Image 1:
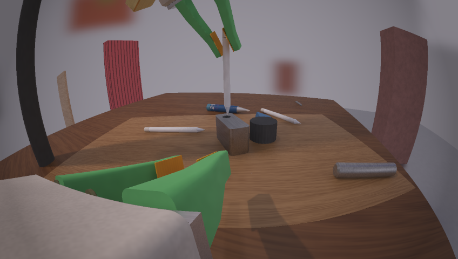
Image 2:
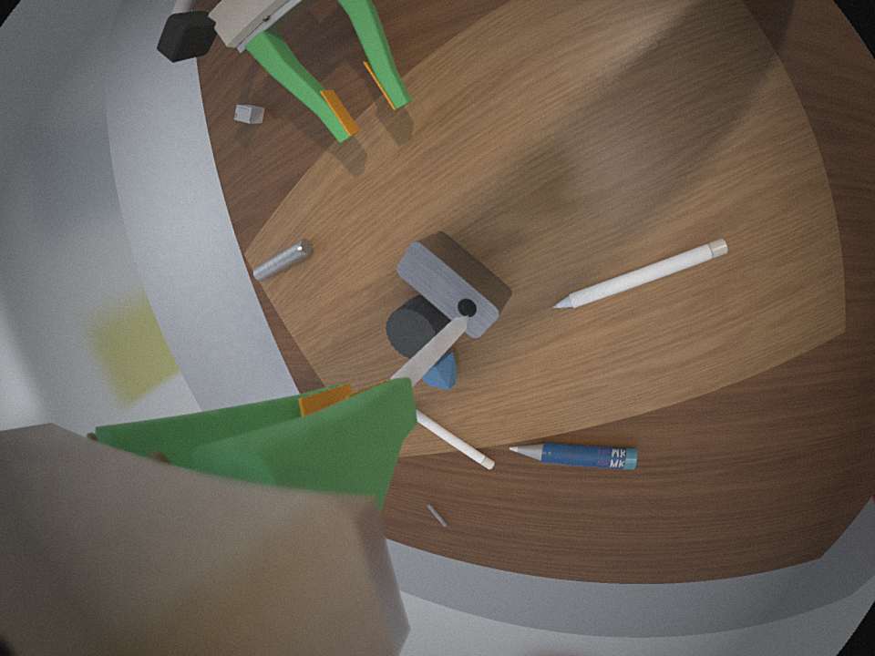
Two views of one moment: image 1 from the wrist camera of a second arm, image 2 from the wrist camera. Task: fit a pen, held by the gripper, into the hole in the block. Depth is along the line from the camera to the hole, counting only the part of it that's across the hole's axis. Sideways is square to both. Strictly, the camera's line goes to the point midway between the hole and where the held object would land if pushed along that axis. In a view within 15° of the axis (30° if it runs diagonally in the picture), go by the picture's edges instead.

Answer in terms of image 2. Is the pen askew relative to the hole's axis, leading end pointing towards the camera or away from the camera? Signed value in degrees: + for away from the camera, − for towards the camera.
0
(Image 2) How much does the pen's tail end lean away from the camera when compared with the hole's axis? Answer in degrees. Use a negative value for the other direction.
0
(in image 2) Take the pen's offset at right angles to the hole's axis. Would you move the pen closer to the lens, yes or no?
Yes
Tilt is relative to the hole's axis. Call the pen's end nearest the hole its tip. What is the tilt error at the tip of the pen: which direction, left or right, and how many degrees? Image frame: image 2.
Right, 3°
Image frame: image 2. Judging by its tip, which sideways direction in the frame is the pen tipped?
Right
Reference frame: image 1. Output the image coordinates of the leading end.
(227,114)
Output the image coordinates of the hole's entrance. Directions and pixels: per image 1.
(226,116)
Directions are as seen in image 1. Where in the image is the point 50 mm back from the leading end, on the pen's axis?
(226,82)
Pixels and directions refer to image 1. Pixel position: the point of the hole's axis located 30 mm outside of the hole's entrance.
(225,97)
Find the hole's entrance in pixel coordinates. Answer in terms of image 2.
(467,308)
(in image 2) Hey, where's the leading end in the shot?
(467,316)
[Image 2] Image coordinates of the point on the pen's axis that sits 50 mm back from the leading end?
(431,352)
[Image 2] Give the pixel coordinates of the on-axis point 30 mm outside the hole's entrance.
(448,329)
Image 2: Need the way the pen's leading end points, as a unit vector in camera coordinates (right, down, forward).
[0.47, -0.40, 0.79]
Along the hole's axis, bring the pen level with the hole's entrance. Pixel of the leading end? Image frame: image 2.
(468,315)
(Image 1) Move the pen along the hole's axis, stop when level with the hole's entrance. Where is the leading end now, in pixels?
(227,115)
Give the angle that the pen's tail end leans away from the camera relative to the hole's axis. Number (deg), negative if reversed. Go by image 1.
-3
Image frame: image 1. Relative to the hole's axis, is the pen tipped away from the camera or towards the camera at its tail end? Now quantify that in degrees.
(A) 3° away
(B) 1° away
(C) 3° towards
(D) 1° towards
C
